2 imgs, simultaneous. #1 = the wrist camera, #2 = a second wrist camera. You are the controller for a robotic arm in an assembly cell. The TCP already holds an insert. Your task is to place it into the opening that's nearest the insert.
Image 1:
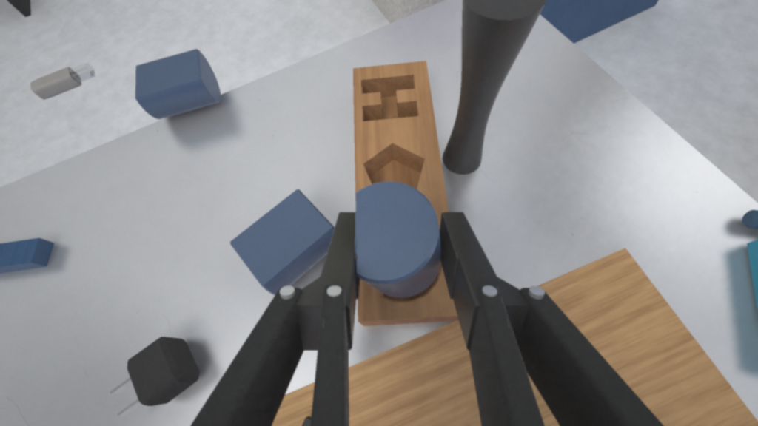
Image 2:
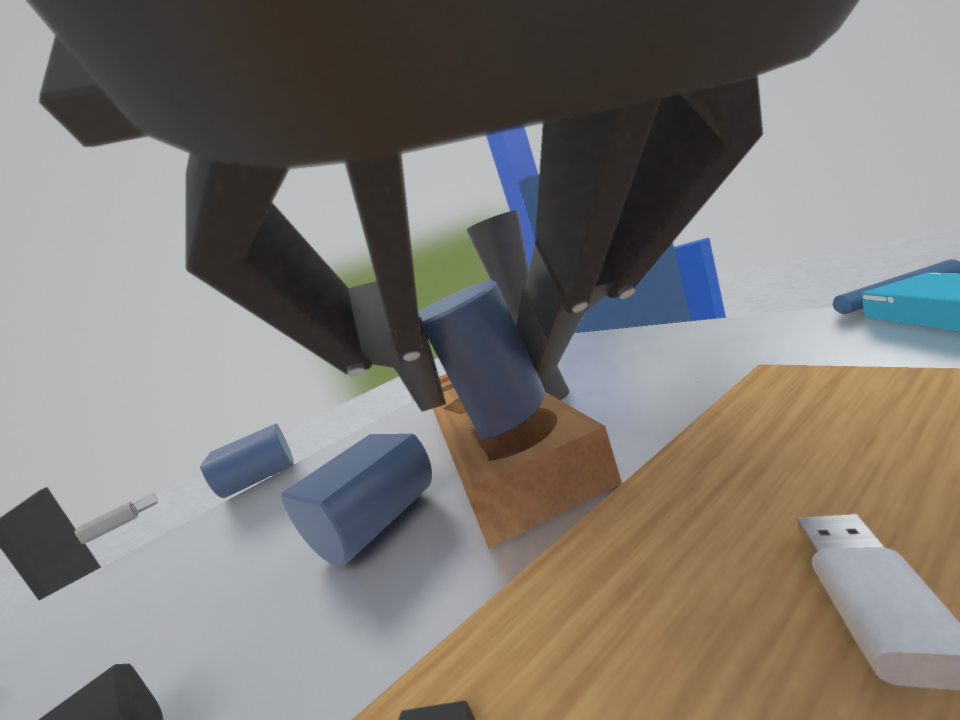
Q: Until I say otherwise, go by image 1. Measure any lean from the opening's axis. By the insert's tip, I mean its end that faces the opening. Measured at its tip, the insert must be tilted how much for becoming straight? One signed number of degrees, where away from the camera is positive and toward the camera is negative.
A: -4°
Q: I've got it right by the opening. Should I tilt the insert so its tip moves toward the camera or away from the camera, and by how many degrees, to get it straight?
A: Tip toward the camera, 4°
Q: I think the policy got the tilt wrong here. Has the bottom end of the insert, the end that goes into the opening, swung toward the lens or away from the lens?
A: away
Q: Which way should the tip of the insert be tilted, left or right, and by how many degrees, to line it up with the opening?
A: Left, 7 degrees
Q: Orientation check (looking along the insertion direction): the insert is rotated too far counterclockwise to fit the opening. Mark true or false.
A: False
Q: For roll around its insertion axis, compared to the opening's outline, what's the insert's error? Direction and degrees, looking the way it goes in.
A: Clockwise 3°
